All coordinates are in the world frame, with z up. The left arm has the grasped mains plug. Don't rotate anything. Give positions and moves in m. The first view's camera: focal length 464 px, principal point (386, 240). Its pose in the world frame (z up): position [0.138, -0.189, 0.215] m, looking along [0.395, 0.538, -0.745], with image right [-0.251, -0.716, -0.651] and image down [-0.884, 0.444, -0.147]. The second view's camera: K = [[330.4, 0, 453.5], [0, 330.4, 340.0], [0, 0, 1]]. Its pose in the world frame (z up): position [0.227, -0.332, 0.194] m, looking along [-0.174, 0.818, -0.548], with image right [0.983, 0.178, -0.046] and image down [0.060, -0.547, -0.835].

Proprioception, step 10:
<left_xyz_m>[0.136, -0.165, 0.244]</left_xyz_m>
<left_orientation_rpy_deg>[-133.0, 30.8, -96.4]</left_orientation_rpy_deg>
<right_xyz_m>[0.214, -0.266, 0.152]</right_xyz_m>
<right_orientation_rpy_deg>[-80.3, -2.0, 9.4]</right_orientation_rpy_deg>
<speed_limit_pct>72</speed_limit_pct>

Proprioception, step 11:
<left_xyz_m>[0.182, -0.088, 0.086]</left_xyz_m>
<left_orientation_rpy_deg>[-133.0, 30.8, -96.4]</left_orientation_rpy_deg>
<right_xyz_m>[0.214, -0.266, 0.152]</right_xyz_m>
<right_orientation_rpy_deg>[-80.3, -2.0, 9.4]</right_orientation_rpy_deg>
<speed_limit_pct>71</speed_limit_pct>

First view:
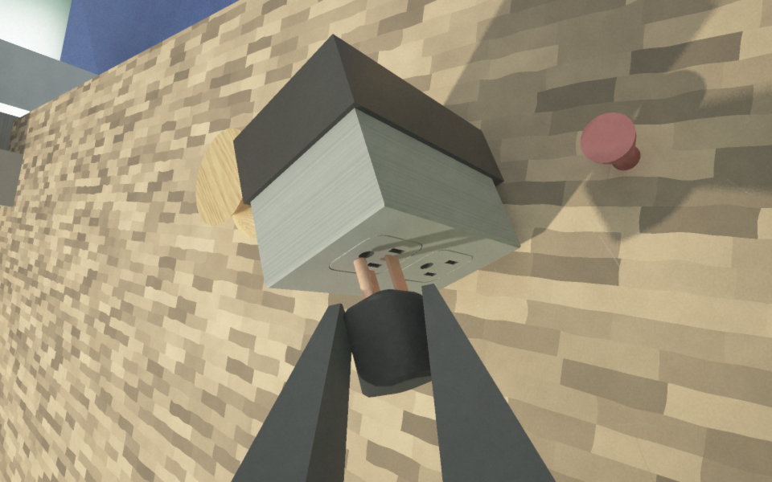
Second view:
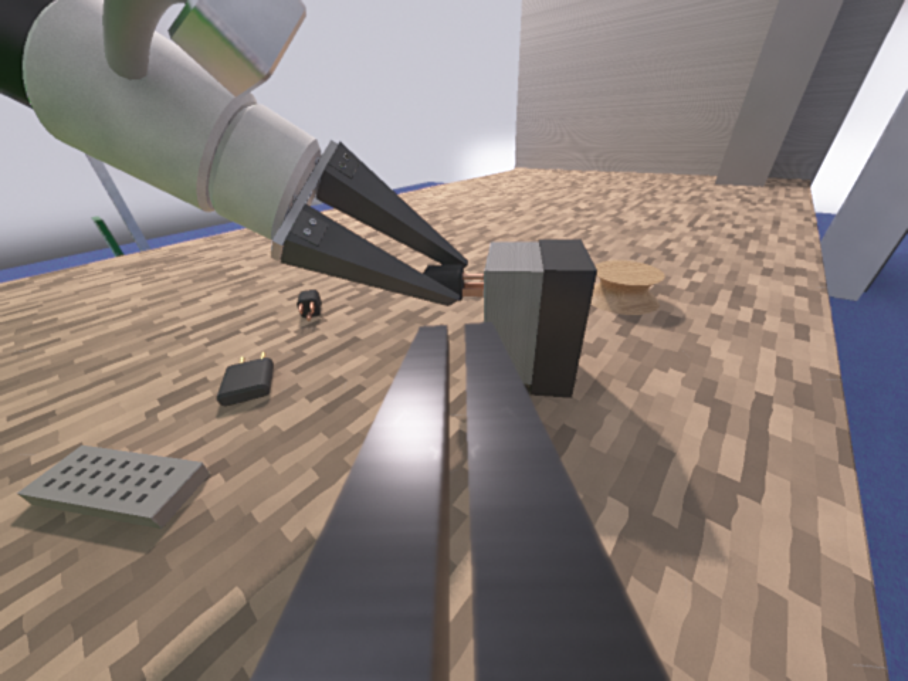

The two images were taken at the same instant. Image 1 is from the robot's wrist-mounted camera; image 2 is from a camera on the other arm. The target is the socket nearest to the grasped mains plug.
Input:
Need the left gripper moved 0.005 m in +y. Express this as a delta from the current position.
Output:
[0.000, 0.005, 0.000]
